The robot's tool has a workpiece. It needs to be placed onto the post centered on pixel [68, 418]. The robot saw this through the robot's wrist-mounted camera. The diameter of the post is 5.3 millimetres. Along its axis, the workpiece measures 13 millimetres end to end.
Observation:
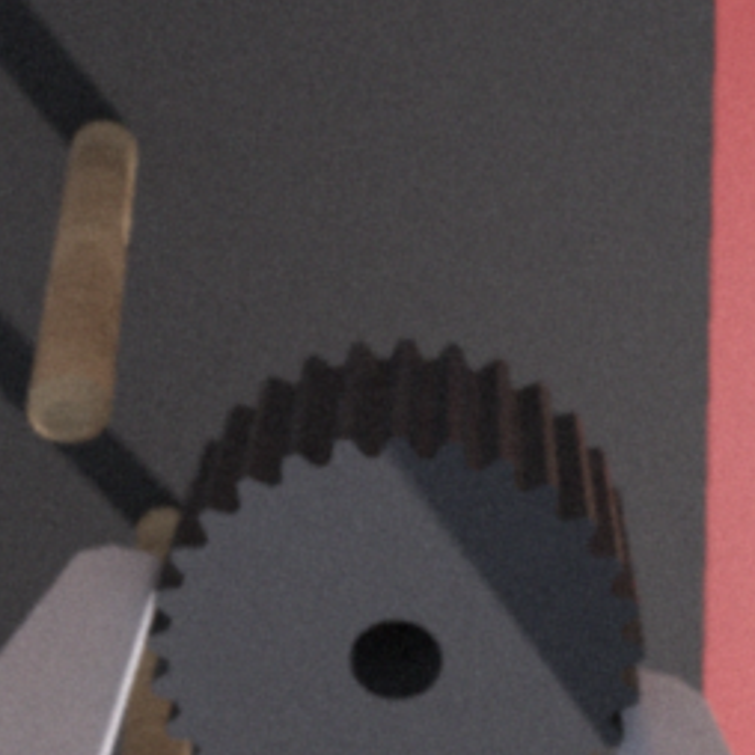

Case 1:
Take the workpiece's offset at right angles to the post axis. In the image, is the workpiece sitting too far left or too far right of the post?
Right

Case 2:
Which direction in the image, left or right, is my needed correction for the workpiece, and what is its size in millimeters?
Left, 21.6 mm

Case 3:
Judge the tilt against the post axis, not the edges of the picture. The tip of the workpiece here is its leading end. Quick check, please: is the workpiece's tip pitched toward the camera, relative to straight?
No

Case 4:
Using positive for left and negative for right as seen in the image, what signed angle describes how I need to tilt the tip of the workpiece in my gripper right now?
8°

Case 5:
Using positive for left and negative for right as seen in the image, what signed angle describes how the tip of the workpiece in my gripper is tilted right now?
-8°

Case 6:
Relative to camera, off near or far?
Far

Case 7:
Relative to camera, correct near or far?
Near
